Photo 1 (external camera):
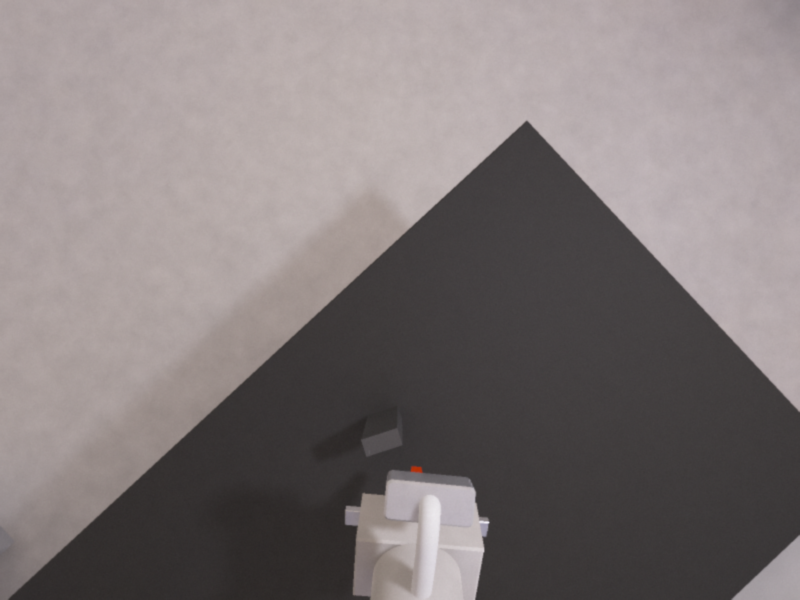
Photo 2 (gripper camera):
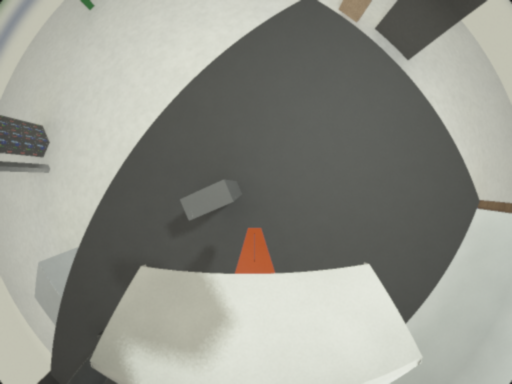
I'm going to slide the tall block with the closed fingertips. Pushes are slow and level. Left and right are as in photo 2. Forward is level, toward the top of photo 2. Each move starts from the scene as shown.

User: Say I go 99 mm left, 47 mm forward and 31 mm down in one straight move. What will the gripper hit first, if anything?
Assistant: The tall block

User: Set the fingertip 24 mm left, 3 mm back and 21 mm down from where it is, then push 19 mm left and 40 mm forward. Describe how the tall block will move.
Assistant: It starts to tip over.

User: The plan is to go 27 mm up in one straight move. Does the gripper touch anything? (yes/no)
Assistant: no

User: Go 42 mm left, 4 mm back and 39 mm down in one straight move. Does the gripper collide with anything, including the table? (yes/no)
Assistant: no
